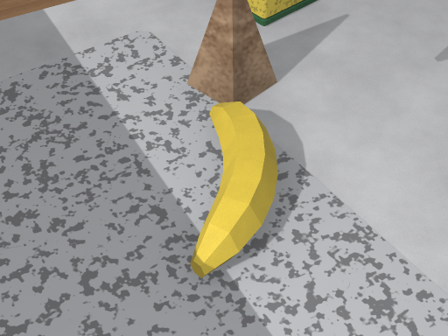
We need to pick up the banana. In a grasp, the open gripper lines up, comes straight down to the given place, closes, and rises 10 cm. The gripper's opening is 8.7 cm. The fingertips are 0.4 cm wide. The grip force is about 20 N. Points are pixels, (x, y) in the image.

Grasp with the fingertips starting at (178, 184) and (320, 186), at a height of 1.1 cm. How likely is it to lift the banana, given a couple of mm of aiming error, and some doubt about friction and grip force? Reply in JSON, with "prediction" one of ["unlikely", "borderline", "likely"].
{"prediction": "likely"}
